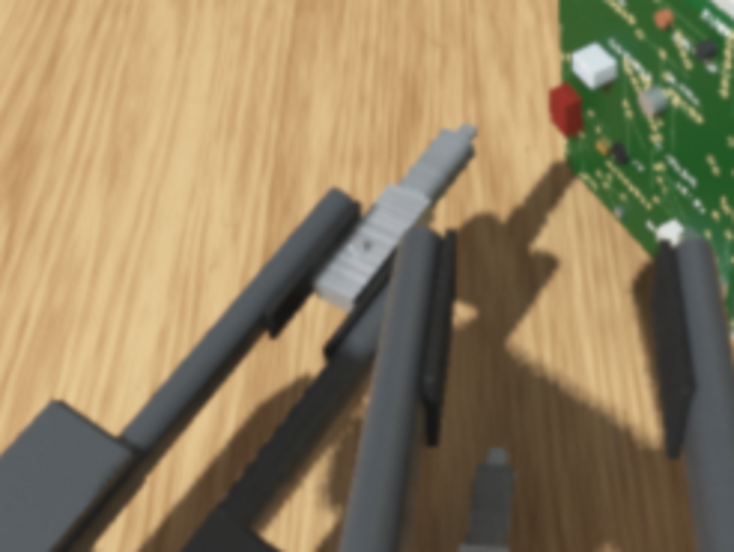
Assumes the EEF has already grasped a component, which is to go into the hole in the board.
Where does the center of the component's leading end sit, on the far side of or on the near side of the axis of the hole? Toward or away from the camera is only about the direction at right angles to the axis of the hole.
Far side

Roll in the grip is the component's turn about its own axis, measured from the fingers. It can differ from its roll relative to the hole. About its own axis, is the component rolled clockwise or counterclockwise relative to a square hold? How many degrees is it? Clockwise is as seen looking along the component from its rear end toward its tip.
Can't tell exactly from this view: probably between 8° counterclockwise and 74° counterclockwise. A closer look or another angle would help.

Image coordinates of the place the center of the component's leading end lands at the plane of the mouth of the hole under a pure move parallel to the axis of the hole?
(576, 77)

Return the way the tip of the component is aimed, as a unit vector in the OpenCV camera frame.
[0.51, -0.70, 0.50]

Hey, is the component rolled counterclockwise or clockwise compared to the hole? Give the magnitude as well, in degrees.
Hard to tell from this view: somewhere between 28° clockwise and 38° counterclockwise. A closer look or another angle would help.

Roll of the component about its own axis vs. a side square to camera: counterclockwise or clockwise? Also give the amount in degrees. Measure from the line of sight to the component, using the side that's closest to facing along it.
Hard to tell from this view: probably between 21° clockwise and 44° counterclockwise. A closer look or another angle would help.

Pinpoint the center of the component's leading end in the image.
(471, 126)

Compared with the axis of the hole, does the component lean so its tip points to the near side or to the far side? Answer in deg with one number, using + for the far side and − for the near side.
18

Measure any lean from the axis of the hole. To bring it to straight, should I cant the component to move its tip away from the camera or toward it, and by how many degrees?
Tip toward the camera, 18°

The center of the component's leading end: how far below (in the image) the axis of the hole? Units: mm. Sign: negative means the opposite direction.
0.7

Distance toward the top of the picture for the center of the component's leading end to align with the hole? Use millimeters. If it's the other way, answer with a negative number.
0.7

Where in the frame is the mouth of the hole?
(581, 71)

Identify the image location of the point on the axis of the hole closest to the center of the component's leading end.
(474, 121)

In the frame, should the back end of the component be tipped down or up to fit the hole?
up
